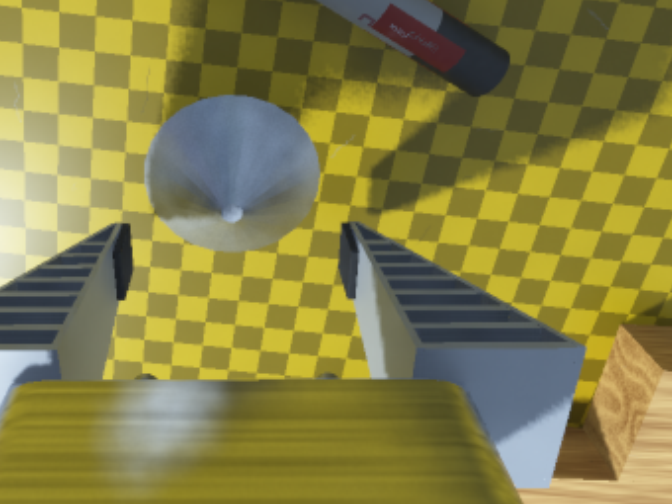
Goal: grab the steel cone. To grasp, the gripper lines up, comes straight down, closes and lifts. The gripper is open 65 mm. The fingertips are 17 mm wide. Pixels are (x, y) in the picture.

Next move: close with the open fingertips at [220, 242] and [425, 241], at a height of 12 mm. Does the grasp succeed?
No
